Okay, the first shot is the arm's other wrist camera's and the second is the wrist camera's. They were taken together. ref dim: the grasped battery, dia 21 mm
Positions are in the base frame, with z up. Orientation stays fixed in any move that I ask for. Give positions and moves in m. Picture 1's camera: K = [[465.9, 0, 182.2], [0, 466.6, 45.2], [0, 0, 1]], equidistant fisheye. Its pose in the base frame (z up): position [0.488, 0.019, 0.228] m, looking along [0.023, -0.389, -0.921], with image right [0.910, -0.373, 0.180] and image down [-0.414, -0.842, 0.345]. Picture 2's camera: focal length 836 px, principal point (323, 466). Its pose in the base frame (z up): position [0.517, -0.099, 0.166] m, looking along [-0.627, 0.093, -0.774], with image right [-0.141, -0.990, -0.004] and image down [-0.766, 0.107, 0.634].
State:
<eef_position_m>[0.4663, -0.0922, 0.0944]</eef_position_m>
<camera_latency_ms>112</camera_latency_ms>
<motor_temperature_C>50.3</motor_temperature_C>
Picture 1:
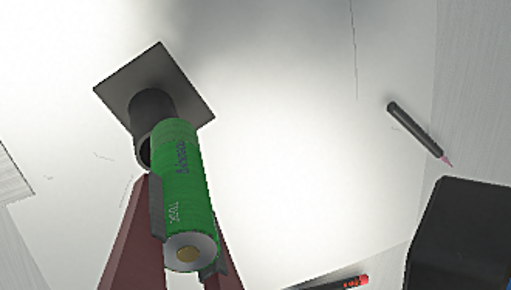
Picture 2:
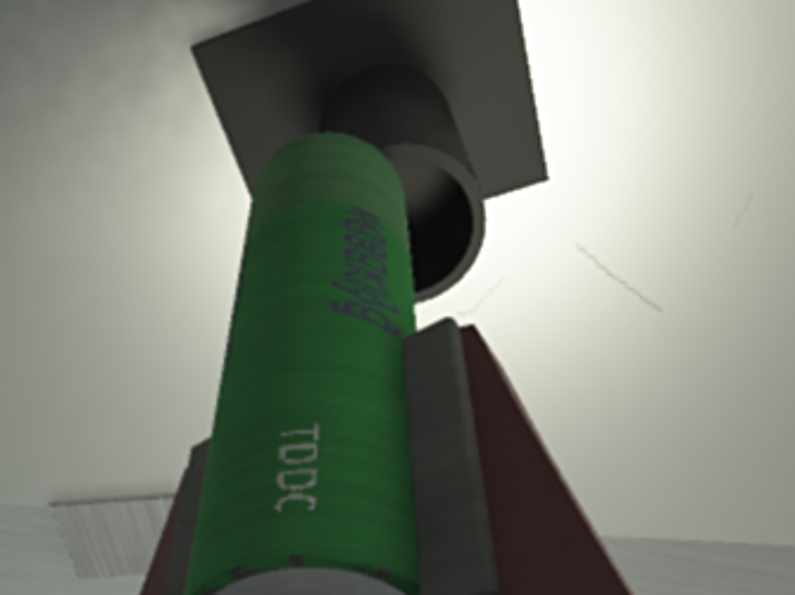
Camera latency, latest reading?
112 ms

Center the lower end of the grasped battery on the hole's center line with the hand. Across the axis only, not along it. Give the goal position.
[0.4576, -0.1022, 0.0944]

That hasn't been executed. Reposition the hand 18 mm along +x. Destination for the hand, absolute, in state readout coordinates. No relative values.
[0.4843, -0.0922, 0.0944]
